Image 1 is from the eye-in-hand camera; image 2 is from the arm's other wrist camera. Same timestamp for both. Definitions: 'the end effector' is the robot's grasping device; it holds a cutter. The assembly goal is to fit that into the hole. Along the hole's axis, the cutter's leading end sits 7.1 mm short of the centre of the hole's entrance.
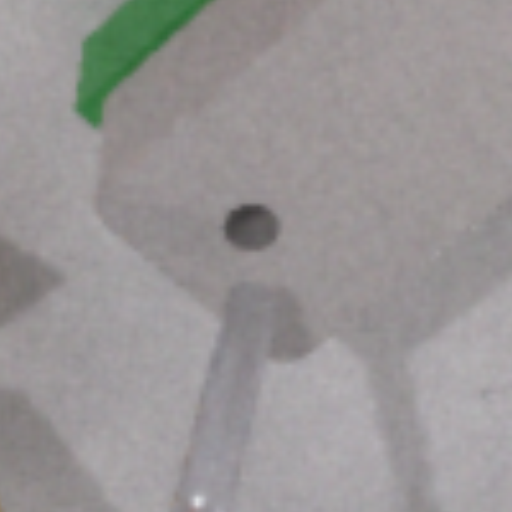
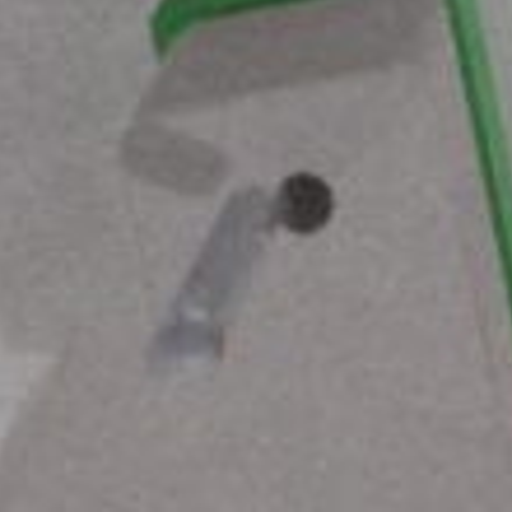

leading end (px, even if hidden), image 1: [253, 297]
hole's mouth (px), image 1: [251, 227]
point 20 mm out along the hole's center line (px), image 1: [258, 326]
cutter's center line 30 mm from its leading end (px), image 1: [207, 487]
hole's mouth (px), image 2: [303, 203]
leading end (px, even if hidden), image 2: [251, 213]
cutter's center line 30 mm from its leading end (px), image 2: [197, 327]
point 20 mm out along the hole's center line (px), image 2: [274, 318]
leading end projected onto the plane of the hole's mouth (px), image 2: [263, 177]
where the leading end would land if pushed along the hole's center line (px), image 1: [251, 263]
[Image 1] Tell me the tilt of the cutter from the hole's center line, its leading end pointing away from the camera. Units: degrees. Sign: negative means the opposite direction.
-5
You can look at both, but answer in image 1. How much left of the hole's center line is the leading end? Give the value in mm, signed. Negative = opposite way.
0.4
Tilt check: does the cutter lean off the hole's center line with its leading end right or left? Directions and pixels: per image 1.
right
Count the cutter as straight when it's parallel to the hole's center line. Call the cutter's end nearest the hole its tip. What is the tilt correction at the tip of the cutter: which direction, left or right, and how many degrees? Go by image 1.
Left, 12°
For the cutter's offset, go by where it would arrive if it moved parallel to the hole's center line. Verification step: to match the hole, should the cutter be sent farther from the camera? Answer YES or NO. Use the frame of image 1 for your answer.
NO
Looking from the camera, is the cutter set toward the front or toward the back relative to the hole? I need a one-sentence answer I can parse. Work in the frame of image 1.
It is set toward the back.
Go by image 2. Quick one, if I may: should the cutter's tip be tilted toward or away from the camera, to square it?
Toward
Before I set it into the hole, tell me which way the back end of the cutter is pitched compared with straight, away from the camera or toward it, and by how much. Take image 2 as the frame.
Toward the camera by 13°
